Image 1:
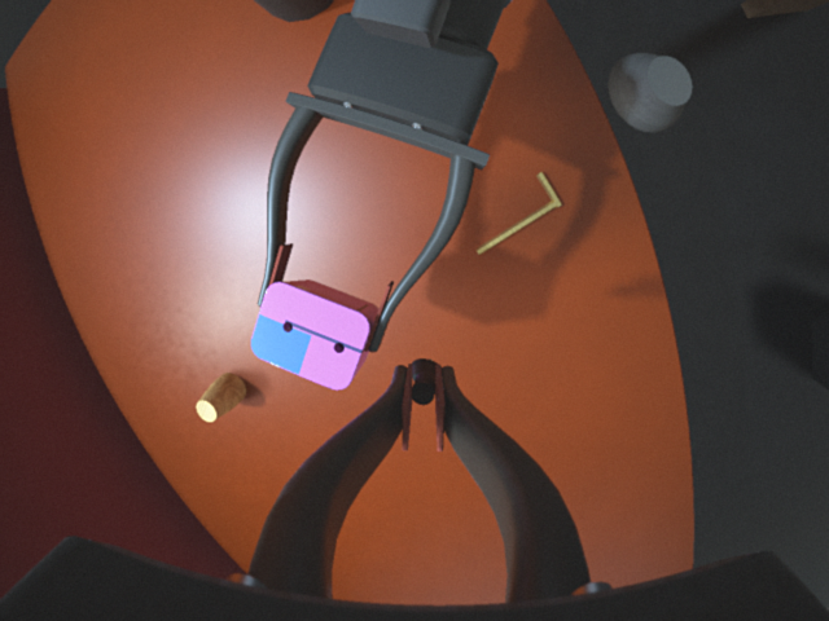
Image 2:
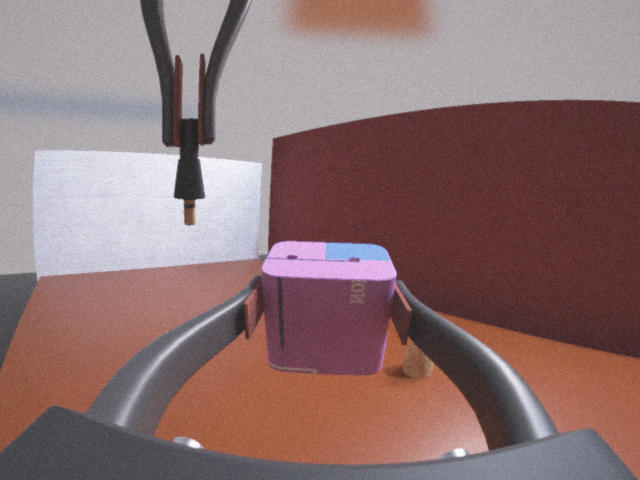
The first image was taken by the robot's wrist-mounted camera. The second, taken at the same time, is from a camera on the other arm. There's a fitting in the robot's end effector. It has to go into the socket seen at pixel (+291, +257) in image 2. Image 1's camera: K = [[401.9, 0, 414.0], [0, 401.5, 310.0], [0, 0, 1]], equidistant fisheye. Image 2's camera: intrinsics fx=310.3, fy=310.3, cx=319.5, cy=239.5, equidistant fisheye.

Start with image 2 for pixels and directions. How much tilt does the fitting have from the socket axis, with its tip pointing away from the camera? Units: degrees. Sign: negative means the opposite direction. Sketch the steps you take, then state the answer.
If it were straight, the fitting would be seen about 75° from end-on
It's seen about 75° from end-on
Its rear end leans 75 - 75 = 0°
Final answer: 0

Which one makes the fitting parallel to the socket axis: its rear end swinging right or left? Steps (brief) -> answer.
Tip at [190, 224]
30 mm back along its center line: [189, 153]
If it were straight, that would be at [185, 153]
The difference has a component of 3.8 px right
At about 2.36 px/mm, that's 3.8 / 2.36 = 1.6 mm
Its rear end leans asin(1.6 / 30) = 3° that way, so its tip points left
Final answer: left

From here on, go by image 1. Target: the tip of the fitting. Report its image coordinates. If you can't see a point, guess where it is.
[429, 364]

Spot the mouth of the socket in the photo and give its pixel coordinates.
[339, 347]

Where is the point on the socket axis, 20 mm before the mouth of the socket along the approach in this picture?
[329, 356]

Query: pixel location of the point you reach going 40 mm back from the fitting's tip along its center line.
[423, 390]

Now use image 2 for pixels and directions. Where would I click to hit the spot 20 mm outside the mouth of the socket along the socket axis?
[291, 214]

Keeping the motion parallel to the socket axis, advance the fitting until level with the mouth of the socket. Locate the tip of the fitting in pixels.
[194, 263]

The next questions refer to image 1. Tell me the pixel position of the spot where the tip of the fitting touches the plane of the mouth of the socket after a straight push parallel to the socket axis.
[428, 355]

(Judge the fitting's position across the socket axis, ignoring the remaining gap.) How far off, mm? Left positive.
-44.2 mm
